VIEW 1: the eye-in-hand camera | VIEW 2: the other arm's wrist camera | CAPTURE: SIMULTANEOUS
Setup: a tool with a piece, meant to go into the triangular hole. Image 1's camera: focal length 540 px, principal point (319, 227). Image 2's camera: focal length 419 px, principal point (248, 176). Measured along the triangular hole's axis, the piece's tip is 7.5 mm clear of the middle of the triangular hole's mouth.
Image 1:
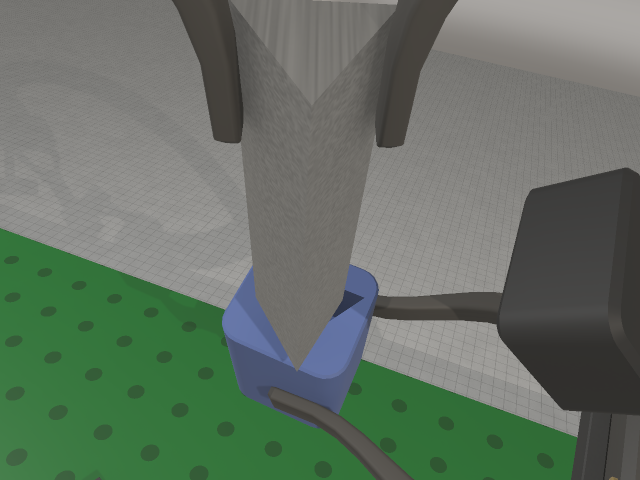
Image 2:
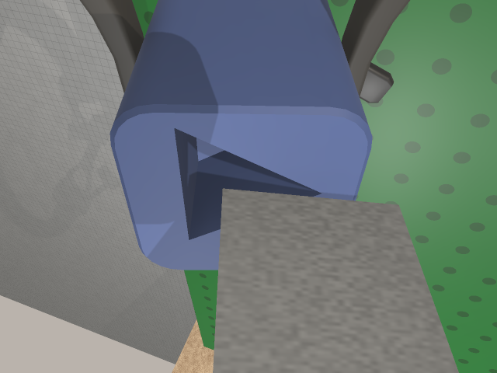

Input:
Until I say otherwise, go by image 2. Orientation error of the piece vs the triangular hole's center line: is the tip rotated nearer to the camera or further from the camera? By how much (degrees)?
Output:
1 deg further
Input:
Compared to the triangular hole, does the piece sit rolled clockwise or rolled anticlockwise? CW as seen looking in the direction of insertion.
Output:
Anticlockwise
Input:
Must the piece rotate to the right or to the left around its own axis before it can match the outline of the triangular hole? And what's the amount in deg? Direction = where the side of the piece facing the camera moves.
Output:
23 deg right
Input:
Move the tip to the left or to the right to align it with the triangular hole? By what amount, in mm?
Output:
12.0 mm left
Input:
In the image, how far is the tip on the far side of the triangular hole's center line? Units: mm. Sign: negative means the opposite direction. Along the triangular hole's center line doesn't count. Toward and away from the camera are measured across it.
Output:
1.6
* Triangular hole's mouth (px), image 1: (315, 301)
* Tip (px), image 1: (298, 321)
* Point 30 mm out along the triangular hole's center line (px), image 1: (318, 253)
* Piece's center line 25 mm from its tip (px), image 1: (300, 283)
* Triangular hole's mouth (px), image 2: (229, 192)
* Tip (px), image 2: (300, 229)
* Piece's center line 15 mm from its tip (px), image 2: (311, 313)
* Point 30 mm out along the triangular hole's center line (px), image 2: (222, 367)
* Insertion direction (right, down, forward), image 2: [0.00, -0.71, 0.71]
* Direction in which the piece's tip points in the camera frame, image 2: [-0.01, -0.69, 0.72]
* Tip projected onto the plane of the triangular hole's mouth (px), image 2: (297, 196)
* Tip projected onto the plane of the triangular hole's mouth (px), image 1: (298, 331)
